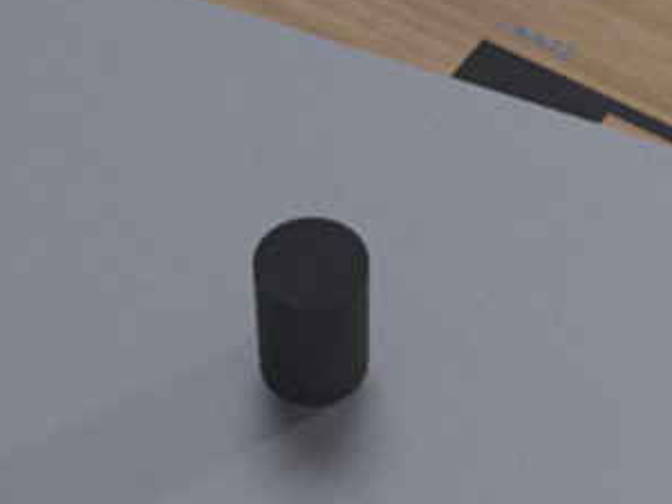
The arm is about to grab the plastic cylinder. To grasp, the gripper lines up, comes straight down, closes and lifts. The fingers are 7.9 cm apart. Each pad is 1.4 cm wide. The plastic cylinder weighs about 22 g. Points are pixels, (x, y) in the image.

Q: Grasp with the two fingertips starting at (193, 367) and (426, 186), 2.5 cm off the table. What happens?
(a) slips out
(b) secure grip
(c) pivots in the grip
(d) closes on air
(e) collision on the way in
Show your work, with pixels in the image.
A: Way in: clear.
The fingers overlap it by 1.5 cm from their tips.
Width at the pads: 2.7 cm
Once gripped, the pads press on it head-on.
Weight: about 22 g
Center of mass: (312, 313), 0.6 cm horizontally from the middle of where it's gripped
The pads can hold that.
Answer: b
